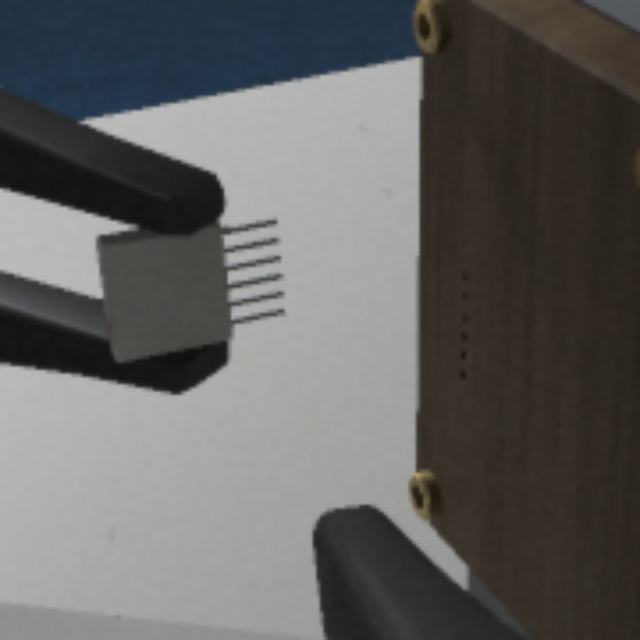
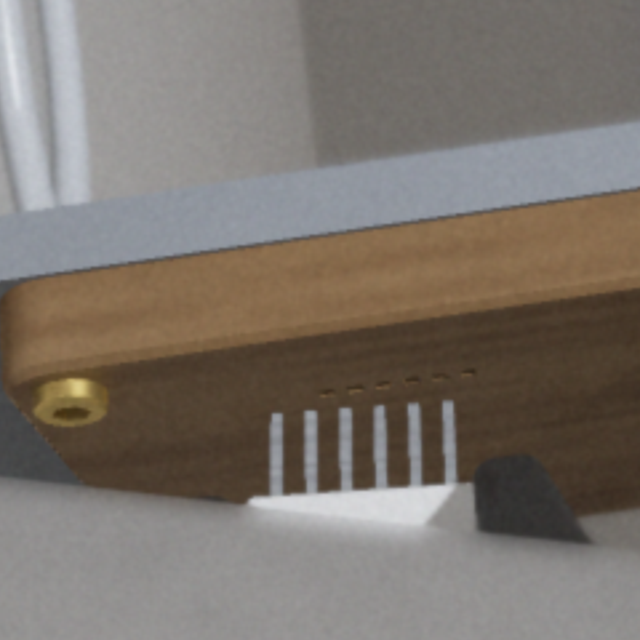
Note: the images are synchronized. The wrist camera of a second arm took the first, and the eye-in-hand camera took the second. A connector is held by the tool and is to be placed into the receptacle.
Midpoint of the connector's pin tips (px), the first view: [280, 266]
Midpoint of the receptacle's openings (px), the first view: [464, 327]
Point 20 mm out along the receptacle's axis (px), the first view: [307, 358]
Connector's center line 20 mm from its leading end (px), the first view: [127, 296]
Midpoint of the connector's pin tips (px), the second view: [362, 409]
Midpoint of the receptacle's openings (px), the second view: [397, 382]
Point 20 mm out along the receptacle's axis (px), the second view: [422, 598]
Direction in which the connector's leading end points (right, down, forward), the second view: [-0.06, -0.90, 0.44]
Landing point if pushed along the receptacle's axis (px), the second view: [345, 254]
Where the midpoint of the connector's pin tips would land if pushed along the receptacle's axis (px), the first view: [372, 248]
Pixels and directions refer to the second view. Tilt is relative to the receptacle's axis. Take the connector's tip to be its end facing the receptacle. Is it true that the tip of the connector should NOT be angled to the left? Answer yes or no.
no
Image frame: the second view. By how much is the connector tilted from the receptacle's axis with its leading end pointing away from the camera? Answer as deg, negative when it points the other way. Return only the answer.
6
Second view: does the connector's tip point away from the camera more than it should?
yes
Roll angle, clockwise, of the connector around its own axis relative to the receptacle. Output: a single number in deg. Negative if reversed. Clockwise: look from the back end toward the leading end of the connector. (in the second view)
2
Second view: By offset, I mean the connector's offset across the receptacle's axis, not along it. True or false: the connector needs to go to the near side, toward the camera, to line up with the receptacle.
False
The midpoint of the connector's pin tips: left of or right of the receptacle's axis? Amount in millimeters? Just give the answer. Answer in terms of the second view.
Left, 3 mm
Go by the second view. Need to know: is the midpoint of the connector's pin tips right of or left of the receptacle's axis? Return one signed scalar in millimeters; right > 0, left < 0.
-3
